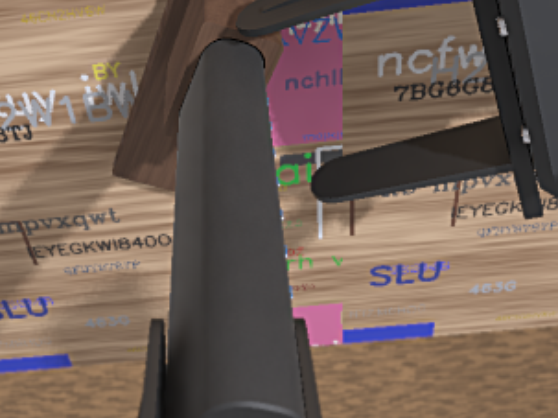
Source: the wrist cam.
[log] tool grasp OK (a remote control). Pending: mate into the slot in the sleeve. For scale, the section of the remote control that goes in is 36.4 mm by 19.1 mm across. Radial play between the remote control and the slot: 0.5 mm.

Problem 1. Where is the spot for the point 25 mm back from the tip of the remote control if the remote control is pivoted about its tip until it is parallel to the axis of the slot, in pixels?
[221, 139]
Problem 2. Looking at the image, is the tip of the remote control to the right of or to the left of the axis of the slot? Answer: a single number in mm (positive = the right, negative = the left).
-0.2
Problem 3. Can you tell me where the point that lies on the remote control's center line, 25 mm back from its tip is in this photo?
[221, 139]
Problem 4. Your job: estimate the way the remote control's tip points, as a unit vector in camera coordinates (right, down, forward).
[-0.02, -0.64, 0.77]
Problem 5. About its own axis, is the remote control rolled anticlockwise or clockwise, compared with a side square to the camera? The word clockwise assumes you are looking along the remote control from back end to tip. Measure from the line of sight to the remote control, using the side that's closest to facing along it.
clockwise
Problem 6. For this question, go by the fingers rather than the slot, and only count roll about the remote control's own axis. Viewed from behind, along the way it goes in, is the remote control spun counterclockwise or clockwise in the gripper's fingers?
clockwise
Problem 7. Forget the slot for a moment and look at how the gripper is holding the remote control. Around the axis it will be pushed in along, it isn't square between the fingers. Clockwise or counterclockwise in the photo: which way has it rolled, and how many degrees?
clockwise, 19 degrees
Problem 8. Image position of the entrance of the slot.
[220, 92]
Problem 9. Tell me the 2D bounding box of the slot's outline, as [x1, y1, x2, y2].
[178, 37, 265, 140]
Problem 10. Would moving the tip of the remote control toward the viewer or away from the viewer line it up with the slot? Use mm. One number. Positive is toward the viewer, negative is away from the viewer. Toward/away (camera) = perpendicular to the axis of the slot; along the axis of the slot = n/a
-0.4
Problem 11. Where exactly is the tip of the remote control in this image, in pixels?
[220, 91]
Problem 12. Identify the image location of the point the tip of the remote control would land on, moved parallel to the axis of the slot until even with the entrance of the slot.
[220, 91]
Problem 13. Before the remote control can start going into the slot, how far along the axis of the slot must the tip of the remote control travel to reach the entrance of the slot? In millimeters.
0.3 mm
